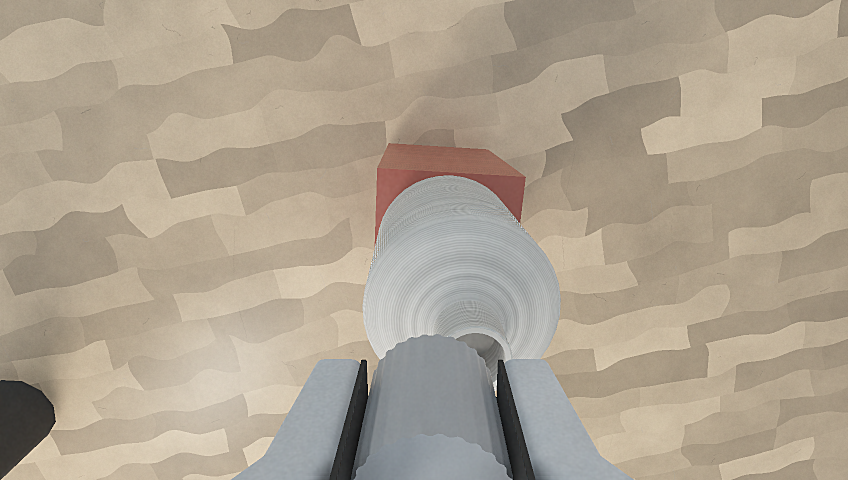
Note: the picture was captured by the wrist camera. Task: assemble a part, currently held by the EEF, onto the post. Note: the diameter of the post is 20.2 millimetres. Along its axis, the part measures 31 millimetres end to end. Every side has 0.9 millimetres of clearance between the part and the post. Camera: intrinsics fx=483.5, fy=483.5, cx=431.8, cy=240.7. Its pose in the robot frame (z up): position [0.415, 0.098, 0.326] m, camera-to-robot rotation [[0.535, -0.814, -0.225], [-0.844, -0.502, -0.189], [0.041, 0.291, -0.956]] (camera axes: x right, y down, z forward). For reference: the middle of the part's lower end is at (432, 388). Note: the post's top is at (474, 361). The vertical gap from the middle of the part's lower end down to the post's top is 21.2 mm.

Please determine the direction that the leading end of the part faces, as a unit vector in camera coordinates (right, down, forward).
[0.00, -0.29, 0.96]

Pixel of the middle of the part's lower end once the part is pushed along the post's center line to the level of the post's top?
(428, 340)

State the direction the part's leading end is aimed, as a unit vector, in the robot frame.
[0.02, -0.04, -1.00]

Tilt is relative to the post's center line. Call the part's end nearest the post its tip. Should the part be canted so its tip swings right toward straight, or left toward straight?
Left

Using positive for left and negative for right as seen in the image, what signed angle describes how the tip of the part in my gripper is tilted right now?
-2°

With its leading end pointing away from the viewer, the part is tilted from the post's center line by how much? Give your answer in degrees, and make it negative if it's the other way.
1

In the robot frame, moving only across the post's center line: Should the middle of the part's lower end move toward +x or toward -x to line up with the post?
+x

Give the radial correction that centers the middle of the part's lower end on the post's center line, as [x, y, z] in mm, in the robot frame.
[0.9, -13.4, 0.0]

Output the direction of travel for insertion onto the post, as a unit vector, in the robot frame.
[0.00, 0.00, -1.00]

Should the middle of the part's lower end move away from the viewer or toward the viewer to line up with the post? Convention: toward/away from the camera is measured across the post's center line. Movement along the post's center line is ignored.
away

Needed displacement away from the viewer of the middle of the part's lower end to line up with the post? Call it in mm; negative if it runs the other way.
8.1

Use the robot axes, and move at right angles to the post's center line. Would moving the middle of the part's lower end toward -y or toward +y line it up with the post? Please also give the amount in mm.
13.4 mm -y

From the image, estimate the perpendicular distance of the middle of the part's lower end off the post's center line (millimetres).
13.5
